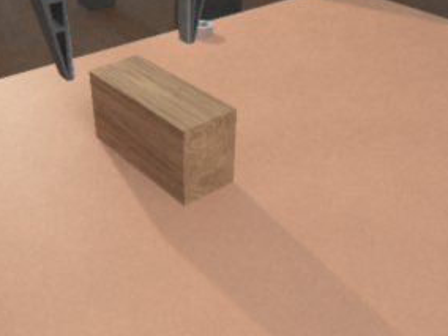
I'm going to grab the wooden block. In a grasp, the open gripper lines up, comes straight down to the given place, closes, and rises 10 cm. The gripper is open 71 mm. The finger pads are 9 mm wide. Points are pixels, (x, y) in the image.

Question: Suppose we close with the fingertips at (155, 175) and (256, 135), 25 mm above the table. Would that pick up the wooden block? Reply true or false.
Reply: true
